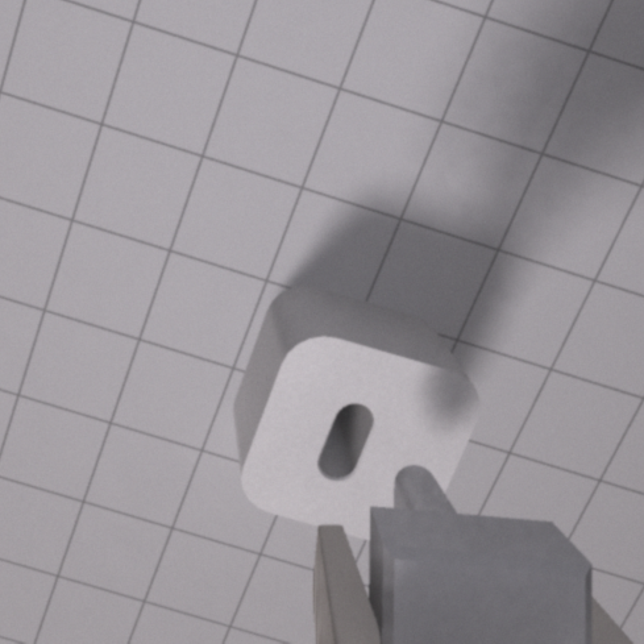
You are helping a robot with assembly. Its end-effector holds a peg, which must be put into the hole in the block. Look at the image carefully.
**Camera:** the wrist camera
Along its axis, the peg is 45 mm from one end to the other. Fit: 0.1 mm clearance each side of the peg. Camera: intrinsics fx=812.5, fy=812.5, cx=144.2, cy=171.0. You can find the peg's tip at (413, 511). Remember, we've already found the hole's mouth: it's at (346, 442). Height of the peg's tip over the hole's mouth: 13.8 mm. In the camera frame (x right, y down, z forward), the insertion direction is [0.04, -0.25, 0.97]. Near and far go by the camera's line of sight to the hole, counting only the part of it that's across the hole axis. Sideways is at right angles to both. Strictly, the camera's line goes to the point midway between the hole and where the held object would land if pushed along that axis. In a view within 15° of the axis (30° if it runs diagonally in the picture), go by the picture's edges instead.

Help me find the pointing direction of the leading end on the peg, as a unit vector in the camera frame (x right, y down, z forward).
[0.16, 0.07, 0.98]

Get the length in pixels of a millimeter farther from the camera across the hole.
5.2

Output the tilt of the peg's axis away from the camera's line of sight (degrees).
20°

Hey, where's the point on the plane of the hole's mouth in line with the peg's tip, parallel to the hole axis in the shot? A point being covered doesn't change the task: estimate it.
(391, 459)

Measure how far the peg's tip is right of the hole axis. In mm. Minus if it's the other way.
6.1

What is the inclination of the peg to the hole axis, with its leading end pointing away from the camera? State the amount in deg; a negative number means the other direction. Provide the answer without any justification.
20

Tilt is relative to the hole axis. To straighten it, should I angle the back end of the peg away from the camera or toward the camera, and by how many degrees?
Away from the camera, 20 degrees

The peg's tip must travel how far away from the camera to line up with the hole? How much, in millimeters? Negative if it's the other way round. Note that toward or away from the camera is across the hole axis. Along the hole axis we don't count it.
-5.8

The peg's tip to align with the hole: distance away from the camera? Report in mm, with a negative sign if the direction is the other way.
-5.8

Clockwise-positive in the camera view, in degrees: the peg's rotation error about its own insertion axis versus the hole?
-16°

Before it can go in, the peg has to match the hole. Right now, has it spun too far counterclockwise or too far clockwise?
counterclockwise
